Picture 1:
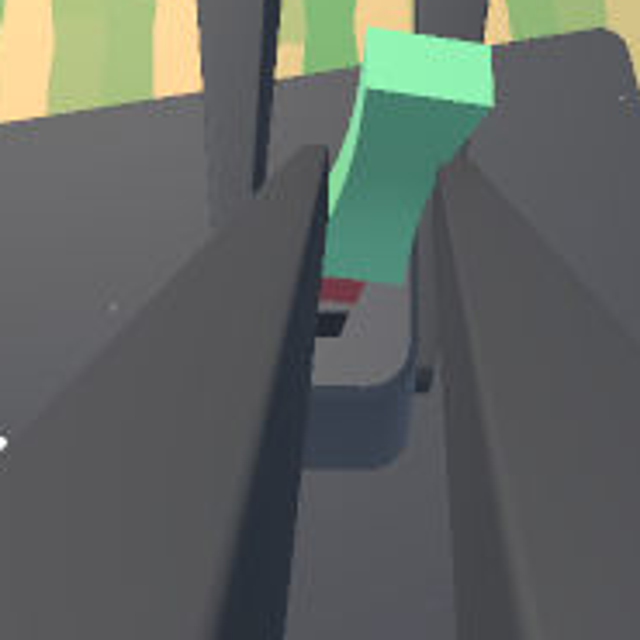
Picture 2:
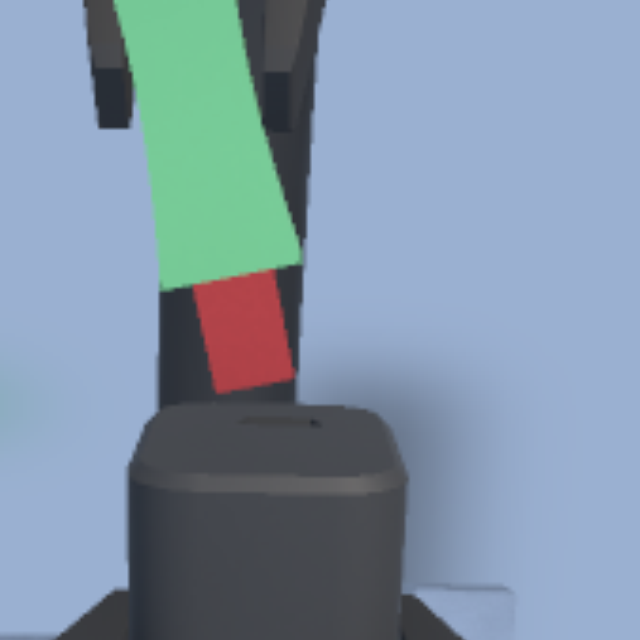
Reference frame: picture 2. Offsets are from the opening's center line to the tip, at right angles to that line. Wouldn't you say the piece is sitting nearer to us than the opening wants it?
Yes
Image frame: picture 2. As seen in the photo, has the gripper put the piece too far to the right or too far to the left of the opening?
It has put it too far to the left.
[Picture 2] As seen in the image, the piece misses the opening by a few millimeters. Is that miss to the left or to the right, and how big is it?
To the left, 2.1 mm
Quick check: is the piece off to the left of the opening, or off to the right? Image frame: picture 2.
It's off to the left.
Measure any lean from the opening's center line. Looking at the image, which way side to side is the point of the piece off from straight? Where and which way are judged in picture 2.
Right
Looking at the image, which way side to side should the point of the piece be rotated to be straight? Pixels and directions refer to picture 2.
Left
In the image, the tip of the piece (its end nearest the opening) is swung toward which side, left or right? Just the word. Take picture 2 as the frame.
right
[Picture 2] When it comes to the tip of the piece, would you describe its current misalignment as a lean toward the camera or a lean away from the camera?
Away
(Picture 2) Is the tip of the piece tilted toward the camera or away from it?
away
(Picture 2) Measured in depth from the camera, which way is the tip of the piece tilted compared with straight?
Away from the camera
